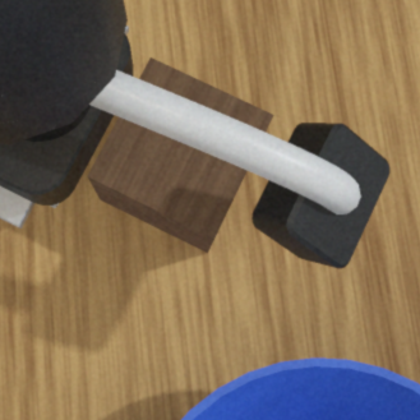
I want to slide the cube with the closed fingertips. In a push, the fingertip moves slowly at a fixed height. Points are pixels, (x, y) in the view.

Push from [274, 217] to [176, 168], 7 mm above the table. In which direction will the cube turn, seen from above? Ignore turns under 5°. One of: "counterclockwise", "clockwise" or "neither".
neither
